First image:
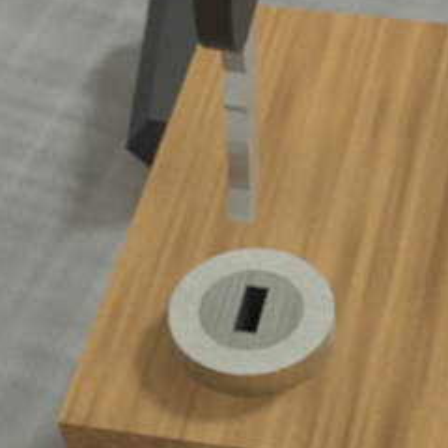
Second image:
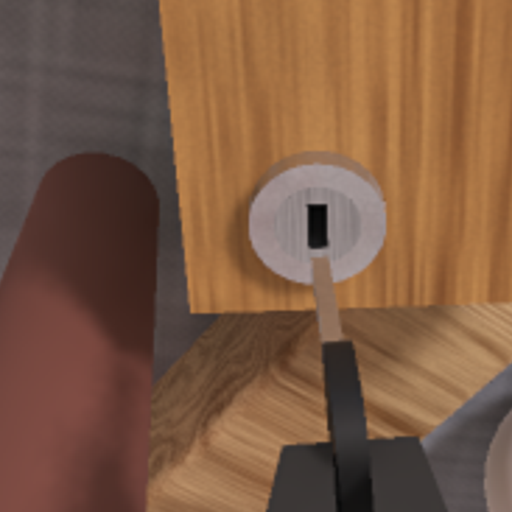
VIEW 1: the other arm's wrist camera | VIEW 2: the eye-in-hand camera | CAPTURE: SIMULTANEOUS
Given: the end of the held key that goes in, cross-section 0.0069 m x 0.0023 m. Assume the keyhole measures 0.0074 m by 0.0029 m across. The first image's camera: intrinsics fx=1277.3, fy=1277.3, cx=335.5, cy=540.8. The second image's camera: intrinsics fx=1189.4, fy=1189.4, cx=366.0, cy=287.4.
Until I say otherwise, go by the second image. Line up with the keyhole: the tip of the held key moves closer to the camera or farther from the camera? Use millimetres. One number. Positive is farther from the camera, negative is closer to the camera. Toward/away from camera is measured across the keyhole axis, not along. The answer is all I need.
1.5

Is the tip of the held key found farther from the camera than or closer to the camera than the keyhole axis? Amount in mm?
closer, 1.5 mm

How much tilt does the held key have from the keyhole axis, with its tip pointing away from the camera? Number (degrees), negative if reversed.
0

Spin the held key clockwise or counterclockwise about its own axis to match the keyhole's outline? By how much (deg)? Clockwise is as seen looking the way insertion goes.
clockwise, 2°

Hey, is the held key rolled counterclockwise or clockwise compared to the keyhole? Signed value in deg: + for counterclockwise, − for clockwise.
2
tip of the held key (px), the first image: (244, 215)
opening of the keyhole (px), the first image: (251, 309)
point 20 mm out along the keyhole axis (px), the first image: (236, 183)
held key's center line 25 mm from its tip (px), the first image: (236, 25)
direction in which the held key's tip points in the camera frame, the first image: [-0.03, 0.51, 0.86]
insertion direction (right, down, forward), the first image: [0.03, 0.52, 0.85]
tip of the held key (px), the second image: (319, 267)
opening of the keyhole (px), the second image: (317, 226)
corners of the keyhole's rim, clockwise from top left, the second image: (306, 204), (327, 203), (328, 247), (308, 248)
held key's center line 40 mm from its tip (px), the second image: (351, 464)
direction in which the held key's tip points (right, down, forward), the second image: [-0.12, -0.54, 0.83]
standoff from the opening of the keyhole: 13.9 mm
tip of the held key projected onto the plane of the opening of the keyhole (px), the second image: (317, 216)
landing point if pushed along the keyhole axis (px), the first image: (254, 299)
